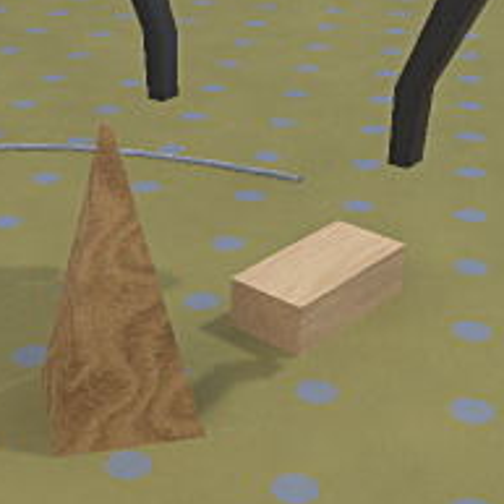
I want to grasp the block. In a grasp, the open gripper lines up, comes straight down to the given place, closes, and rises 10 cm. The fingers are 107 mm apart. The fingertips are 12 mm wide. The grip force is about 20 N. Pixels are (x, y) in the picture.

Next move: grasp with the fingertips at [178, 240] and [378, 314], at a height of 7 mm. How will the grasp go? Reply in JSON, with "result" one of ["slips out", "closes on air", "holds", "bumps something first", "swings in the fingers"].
{"result": "holds"}
